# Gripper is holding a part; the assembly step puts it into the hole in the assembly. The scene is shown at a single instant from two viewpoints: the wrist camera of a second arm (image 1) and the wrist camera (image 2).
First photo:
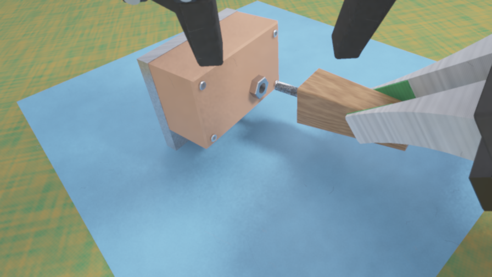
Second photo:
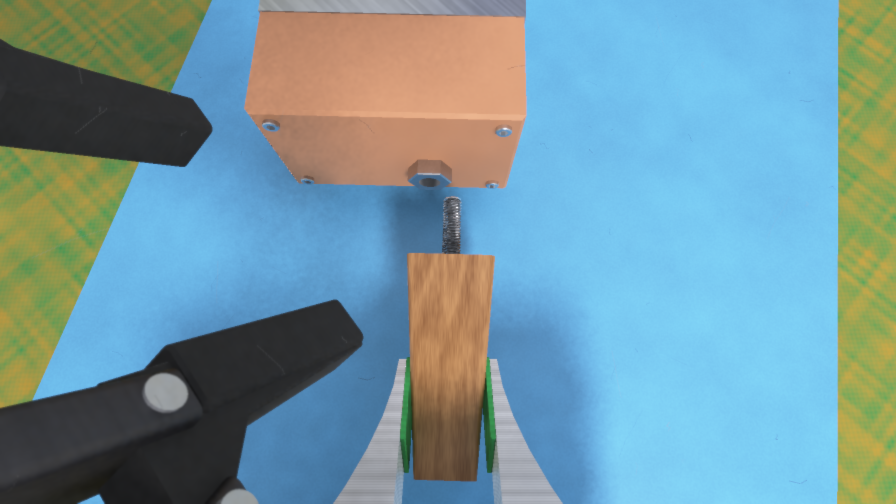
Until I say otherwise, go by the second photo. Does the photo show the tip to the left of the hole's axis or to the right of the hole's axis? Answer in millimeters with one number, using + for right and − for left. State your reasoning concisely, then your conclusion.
Tip at (452, 199), hole at (429, 182)
Gap along the axis ≈ 5.7 mm
Pushed straight in, it lands at (452, 183)
Its miss has a component of 23.3 px right
Scale that way ≈ 3.06 px/mm
Offset = 23.3 / 3.06 = 7.6 mm
So: 7.6
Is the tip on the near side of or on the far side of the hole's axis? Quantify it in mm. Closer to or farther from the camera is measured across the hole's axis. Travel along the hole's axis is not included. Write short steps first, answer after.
The second photo: tip at (452, 199), hole at (429, 182)
The first photo: tip at (276, 85), hole at (262, 88)
Let g be the gap along the axis, d the offset away from the second photo's camera, and s the offset to the right in the second photo
s ≈ 7.6 mm
In the second photo it looks 5.2 mm out along the axis: 0.91 g + 0.41 d - 0.01 s = 5.2
In the first photo it looks -4.7 mm across the axis (down is positive): 0.77 d - 0.64 s = -4.7
Solving: g = 5.7 mm, d = 0.2 mm
So: 0.2 mm to the far side
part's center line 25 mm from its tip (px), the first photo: (312, 97)
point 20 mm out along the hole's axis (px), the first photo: (289, 98)
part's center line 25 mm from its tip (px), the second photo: (450, 274)
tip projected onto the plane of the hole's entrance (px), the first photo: (269, 82)
